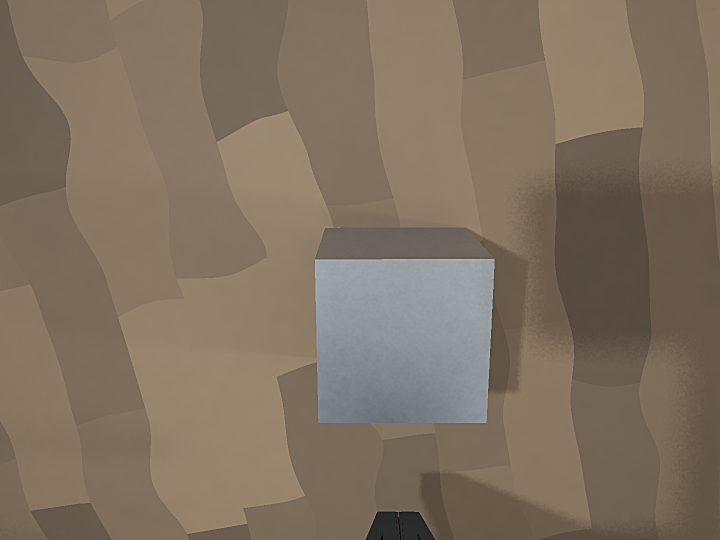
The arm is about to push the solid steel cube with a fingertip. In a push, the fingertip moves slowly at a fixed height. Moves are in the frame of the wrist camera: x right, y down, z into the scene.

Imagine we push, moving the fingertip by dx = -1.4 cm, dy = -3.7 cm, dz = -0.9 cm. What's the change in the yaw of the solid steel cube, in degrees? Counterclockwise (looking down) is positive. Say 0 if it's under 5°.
-17
